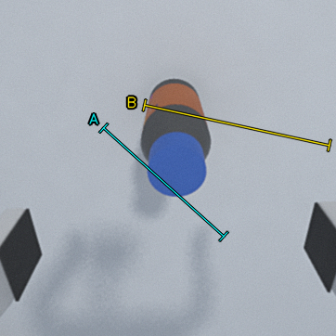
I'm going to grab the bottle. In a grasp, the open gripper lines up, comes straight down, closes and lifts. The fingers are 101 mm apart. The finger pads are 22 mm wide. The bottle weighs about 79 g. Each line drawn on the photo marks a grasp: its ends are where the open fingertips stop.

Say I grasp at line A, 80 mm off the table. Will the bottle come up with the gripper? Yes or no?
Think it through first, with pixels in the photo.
Open fingertips: (103, 128) and (223, 236)
Way in: clear.
The fingers overlap it by 23 mm from their tips.
They meet a corner or a slope.
That's too steep for friction to hold.
Answer: No
